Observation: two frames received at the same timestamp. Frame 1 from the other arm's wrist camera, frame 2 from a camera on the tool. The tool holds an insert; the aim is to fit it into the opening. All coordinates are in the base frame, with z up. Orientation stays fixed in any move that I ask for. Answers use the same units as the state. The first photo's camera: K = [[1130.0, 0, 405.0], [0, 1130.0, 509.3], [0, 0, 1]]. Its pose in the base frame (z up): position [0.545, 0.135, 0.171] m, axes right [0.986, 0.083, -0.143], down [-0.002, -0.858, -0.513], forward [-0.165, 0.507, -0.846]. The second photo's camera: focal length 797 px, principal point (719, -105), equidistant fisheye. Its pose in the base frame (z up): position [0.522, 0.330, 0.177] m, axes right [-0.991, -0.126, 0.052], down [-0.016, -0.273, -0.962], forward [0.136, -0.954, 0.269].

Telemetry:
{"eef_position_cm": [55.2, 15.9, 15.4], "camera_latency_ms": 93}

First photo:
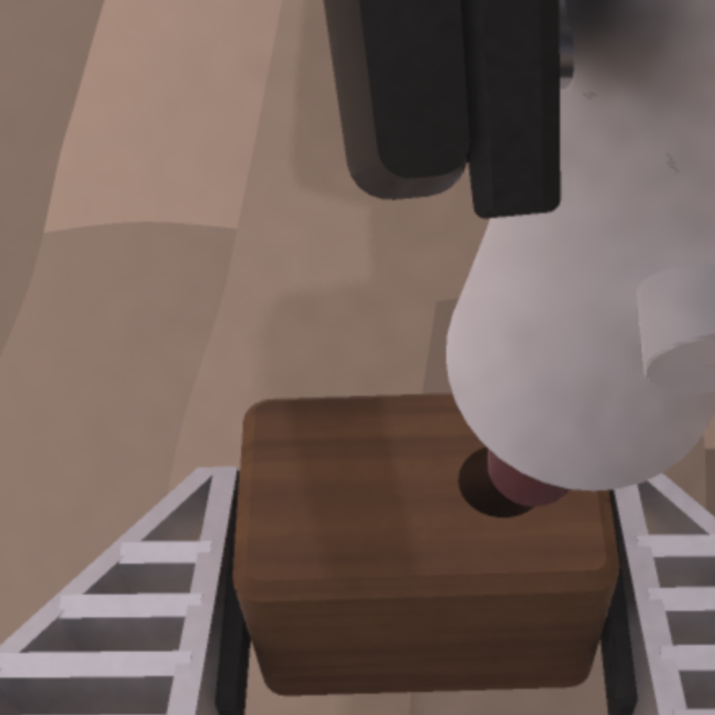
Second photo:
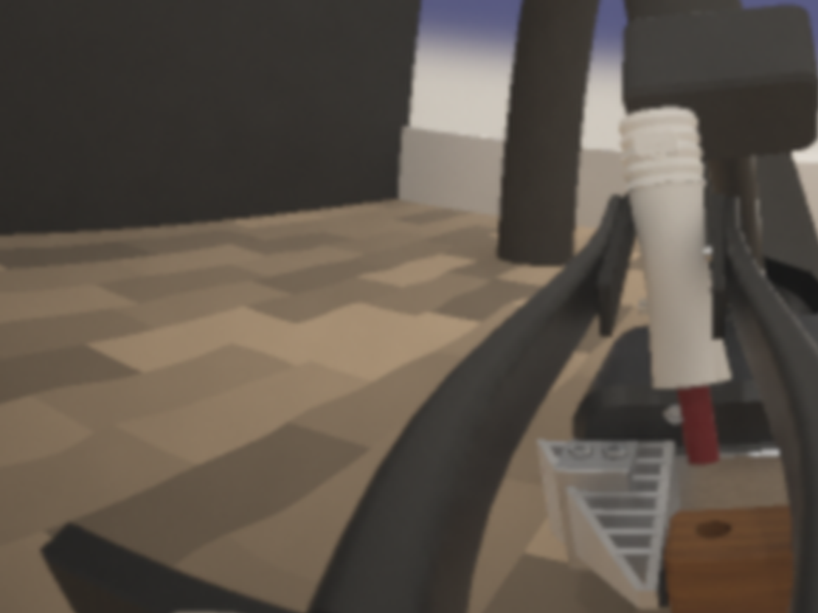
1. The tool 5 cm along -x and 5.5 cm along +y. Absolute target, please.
[50.2, 21.4, 15.4]
